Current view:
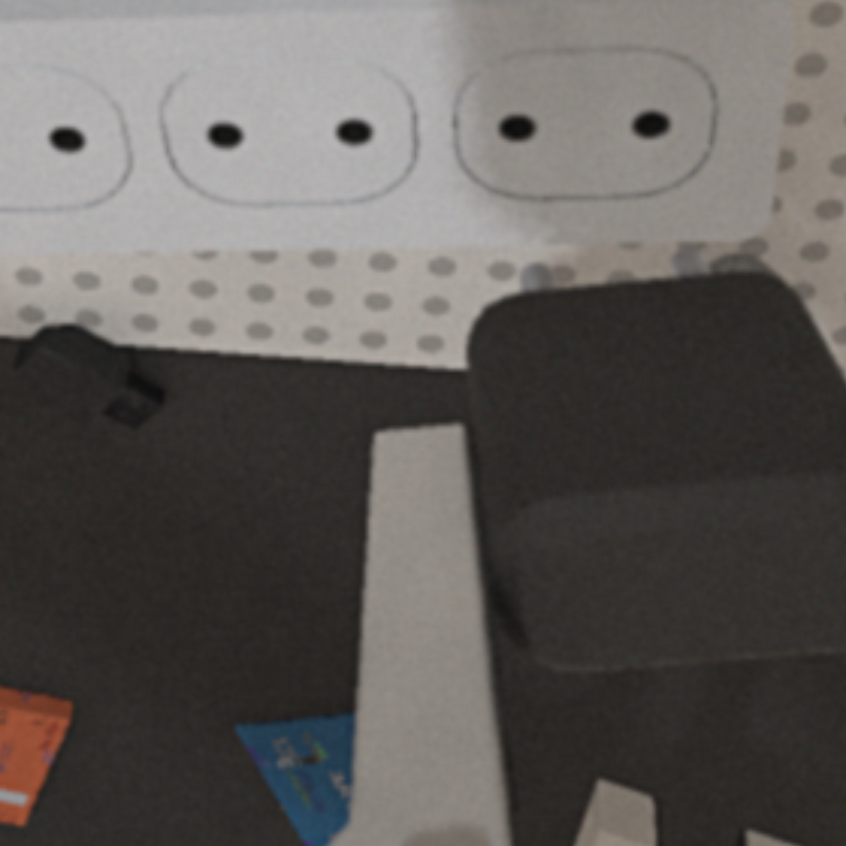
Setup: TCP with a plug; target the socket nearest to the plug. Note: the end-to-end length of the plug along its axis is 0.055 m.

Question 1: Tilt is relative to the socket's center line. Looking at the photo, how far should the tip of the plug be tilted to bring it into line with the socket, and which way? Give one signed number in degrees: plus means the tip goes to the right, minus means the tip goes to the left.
4°
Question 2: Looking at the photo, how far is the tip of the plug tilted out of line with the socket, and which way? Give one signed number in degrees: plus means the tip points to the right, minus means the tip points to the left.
-4°
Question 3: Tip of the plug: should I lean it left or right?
Right.
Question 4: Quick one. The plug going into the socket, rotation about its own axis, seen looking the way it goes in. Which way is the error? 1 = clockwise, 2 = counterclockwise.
2
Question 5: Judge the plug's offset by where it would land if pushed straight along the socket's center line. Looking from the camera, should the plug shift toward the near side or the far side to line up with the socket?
Far side
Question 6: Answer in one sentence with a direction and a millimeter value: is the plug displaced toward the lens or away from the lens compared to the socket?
It is displaced 3.1 mm toward the lens.
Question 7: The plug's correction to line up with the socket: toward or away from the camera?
Away
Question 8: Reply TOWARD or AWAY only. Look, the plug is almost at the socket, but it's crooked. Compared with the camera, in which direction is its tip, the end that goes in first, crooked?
AWAY
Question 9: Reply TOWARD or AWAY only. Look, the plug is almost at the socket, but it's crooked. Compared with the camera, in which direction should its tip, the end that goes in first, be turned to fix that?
TOWARD
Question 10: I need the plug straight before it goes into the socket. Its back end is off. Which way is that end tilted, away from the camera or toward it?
Toward the camera.
